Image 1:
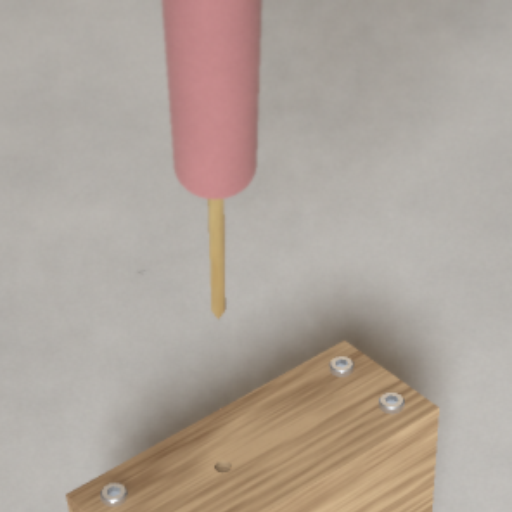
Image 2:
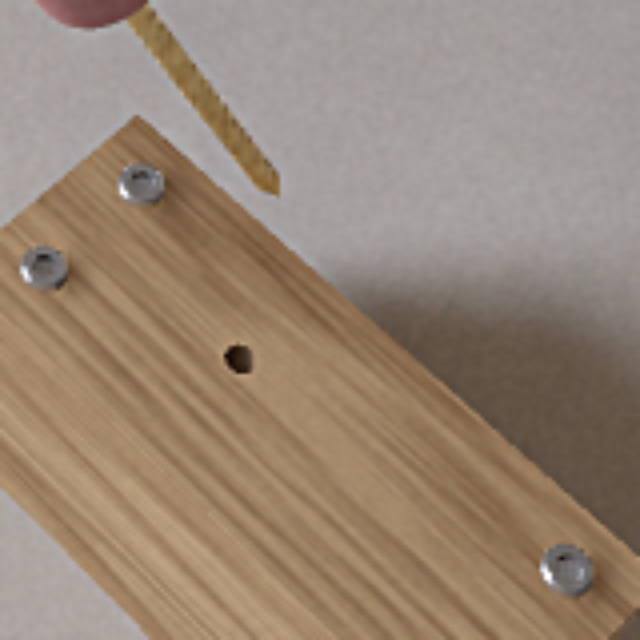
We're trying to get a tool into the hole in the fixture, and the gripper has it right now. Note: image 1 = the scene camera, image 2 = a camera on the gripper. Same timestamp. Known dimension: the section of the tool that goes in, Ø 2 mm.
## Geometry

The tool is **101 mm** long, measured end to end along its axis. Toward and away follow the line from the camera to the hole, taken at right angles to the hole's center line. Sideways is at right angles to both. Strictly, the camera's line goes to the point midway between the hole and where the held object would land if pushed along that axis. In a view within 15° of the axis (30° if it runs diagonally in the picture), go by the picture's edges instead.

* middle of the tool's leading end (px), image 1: (218, 318)
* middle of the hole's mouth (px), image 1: (223, 466)
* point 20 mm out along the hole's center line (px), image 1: (215, 369)
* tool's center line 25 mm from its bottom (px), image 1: (216, 229)
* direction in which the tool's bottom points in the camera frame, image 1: [0.01, 0.38, 0.93]
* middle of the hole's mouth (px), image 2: (240, 359)
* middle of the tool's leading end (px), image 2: (278, 194)
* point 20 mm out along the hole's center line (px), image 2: (275, 248)
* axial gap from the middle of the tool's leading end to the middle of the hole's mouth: 0.0309 m
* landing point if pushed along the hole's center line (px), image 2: (224, 371)
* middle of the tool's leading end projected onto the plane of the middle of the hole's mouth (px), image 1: (229, 473)

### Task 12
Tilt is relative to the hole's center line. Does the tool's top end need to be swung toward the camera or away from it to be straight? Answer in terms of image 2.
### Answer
The top end needs to be swung away from the camera.

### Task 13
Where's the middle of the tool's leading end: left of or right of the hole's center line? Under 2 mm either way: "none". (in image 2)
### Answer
none

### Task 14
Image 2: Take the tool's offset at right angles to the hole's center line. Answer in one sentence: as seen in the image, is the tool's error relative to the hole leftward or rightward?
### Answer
Its error is leftward.

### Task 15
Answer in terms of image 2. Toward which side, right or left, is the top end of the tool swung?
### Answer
left

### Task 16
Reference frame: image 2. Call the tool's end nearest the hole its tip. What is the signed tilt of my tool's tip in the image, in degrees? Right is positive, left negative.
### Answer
22°

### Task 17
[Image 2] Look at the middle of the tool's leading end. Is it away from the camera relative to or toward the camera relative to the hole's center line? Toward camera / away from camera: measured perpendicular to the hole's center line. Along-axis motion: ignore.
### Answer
toward
